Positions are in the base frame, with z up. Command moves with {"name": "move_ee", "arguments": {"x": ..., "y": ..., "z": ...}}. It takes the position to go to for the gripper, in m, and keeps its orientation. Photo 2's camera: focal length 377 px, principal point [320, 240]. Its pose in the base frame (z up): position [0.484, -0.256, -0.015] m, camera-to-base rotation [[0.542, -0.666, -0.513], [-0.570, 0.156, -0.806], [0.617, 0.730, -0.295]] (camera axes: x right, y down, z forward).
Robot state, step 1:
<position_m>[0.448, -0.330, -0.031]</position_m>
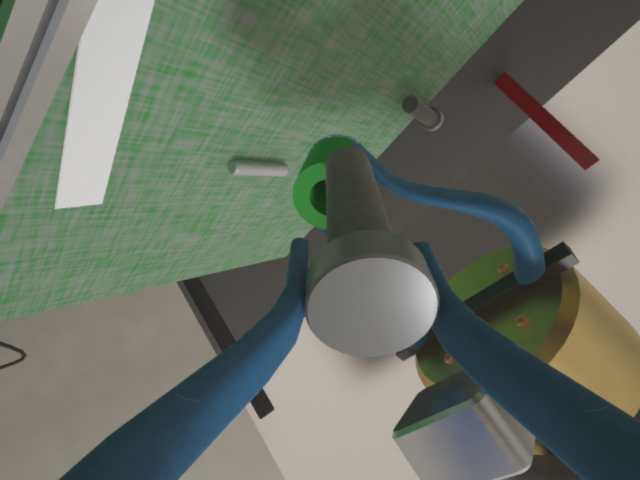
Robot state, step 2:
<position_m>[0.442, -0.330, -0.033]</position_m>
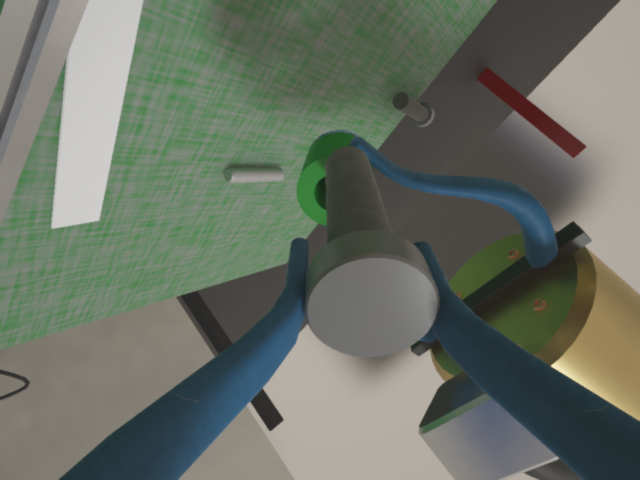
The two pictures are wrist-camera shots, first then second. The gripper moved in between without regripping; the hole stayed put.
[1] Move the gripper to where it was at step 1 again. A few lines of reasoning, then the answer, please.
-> Now at [0.442, -0.330, -0.033]
Move by [0.006, 0.000, 0.002]
x: 0.442 + 0.006 = 0.448
y: -0.330 + 0.000 = -0.330
z: -0.033 + 0.002 = -0.031
Answer: {"name": "move_ee", "arguments": {"x": 0.448, "y": -0.330, "z": -0.031}}
